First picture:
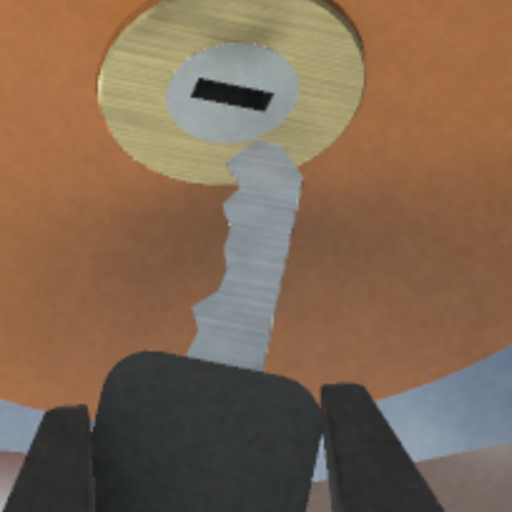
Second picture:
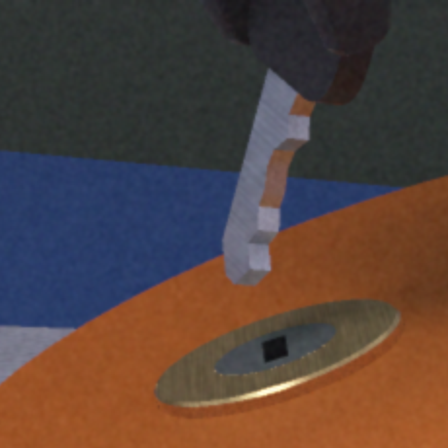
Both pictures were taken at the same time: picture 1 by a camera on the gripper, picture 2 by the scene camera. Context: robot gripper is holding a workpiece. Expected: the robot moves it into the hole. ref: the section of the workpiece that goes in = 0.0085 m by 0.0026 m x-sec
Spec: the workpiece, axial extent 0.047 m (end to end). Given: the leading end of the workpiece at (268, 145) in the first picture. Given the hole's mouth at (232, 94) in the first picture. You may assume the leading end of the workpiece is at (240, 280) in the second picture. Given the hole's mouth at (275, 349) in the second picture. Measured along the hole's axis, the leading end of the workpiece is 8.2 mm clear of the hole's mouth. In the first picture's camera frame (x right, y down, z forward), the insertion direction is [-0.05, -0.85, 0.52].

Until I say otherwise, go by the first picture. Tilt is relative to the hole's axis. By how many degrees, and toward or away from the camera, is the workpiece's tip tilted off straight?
27 degrees, toward the camera.
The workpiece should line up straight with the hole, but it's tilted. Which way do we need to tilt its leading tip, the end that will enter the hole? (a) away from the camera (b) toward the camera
a
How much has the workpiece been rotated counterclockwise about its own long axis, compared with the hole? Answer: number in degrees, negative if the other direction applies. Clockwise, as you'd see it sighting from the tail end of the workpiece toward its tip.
+22
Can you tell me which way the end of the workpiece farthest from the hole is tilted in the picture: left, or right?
Left
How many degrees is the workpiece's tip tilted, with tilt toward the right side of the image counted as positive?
19°
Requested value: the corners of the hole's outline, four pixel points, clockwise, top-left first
(198, 77), (274, 92), (264, 111), (190, 96)
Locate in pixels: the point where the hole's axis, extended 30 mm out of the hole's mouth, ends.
(257, 315)
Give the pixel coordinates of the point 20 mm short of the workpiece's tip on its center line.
(229, 329)
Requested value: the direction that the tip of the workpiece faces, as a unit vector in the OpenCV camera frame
[0.21, -0.98, 0.05]
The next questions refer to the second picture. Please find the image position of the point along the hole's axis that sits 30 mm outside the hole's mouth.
(195, 99)
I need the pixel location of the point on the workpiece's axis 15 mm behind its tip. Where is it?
(274, 156)
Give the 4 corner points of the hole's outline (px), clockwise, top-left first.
(261, 342), (285, 335), (288, 356), (264, 363)
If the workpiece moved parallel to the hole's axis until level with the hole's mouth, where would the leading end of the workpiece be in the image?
(261, 346)
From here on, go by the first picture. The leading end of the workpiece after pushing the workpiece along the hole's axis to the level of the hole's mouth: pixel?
(261, 89)
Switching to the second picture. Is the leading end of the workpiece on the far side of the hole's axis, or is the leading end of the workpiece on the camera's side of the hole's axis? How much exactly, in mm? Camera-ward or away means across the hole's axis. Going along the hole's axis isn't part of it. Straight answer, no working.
3 mm to the far side
